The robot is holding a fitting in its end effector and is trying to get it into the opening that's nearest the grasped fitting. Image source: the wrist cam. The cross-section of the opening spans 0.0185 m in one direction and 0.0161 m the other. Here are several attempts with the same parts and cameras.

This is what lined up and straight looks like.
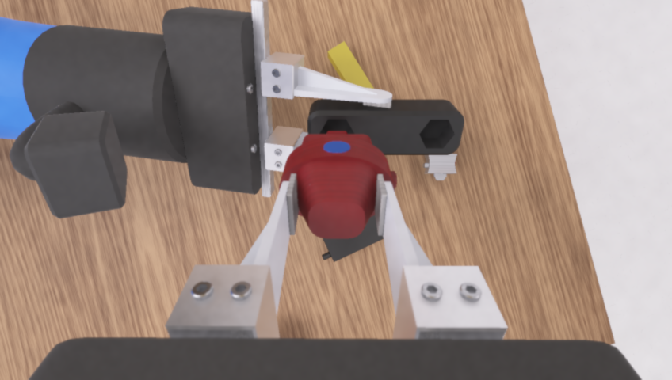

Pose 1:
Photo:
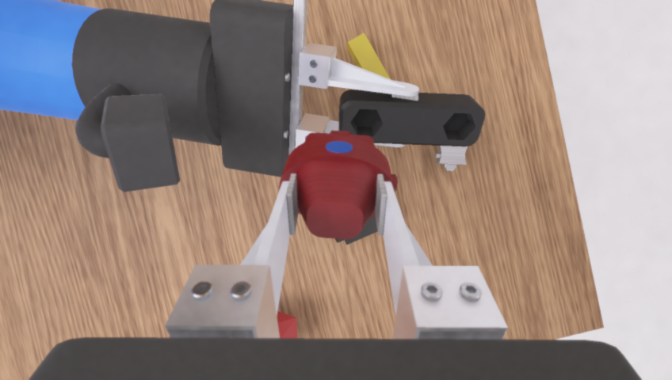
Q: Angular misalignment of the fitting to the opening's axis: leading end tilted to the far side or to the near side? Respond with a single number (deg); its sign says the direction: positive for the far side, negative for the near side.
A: 2
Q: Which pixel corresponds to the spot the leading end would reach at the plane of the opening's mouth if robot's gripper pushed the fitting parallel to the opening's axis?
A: [339, 121]

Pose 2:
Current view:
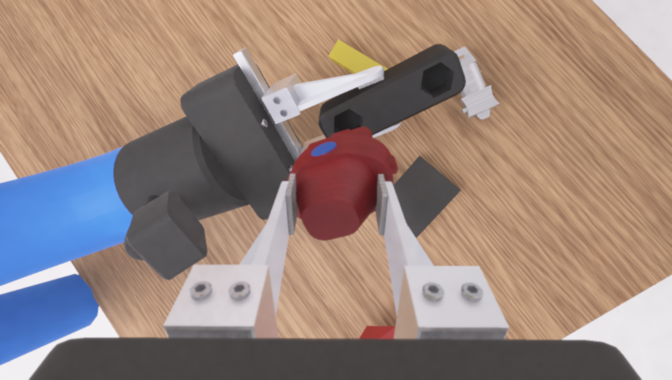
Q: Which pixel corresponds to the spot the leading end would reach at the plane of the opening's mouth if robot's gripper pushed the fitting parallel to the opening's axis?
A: [345, 122]
